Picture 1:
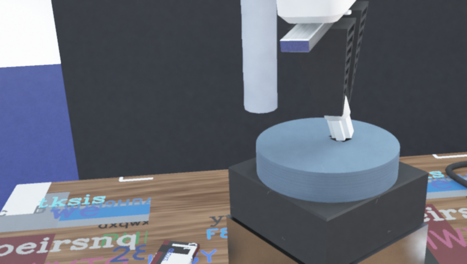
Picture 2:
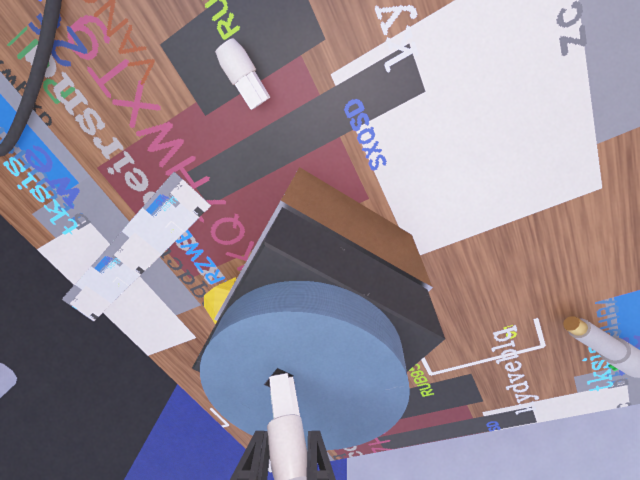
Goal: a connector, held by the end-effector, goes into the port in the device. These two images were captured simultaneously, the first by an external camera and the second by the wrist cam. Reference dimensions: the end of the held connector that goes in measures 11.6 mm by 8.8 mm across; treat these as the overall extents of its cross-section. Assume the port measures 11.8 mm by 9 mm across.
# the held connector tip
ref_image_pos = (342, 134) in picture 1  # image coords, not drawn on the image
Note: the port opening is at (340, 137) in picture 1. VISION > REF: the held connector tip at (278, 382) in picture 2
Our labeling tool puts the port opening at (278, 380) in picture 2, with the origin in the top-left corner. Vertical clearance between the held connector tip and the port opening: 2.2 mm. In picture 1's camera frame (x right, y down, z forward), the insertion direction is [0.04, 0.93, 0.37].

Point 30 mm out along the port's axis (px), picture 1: (341, 90)
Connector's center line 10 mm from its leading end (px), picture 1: (339, 121)
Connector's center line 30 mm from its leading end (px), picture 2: (291, 475)
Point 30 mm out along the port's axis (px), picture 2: (258, 465)
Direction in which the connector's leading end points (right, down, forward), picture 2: [-0.23, -0.61, 0.76]
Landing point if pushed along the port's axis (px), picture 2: (279, 377)
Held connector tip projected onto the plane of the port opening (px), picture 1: (342, 138)
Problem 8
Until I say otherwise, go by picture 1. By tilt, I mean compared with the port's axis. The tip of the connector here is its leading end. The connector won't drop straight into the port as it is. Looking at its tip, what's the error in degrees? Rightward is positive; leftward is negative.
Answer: +14°
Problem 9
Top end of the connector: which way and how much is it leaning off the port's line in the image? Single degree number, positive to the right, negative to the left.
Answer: -14°
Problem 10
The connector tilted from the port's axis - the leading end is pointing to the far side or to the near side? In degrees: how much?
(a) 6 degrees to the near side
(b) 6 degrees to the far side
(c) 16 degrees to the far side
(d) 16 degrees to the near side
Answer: c
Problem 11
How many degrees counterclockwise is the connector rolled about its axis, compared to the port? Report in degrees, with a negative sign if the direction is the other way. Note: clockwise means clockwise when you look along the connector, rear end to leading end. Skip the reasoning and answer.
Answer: 27
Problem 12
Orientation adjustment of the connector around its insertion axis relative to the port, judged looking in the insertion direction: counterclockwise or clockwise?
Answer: clockwise
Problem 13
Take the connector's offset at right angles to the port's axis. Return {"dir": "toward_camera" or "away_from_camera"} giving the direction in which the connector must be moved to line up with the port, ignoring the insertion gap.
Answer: {"dir": "away_from_camera"}
